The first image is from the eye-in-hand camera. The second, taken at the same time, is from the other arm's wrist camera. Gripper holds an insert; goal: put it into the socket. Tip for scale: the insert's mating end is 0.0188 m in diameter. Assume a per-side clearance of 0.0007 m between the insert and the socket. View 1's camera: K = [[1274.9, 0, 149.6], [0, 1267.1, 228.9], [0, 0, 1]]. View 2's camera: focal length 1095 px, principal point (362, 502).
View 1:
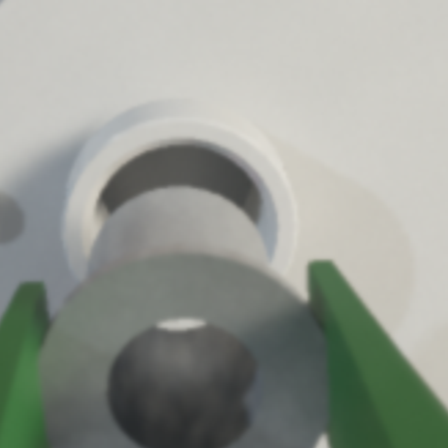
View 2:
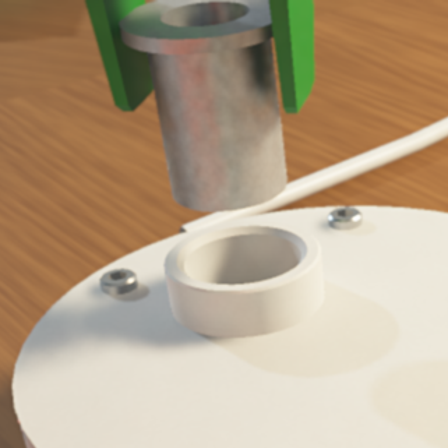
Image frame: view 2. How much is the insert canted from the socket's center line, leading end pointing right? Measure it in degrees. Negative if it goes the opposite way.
1
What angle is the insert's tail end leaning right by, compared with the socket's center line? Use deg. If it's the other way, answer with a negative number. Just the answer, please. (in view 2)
-1
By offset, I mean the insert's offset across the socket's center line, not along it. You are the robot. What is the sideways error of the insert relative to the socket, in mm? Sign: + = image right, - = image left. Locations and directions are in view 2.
-1 mm
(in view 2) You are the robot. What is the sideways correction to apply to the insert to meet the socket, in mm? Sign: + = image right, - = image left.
+1 mm
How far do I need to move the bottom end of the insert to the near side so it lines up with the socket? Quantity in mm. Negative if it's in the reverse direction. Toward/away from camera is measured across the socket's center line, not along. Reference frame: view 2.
0
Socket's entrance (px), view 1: (180, 231)
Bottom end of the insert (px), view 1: (177, 271)
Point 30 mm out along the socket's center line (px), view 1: (190, 345)
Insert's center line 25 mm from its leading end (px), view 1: (184, 380)
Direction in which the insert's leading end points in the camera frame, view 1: [0.00, -0.35, 0.94]
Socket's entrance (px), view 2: (242, 254)
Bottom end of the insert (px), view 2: (229, 187)
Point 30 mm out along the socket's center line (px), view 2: (218, 73)
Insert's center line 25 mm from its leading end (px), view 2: (206, 27)
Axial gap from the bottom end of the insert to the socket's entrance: 12 mm
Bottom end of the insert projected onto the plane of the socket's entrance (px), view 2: (238, 254)
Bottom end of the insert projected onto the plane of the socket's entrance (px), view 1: (174, 232)
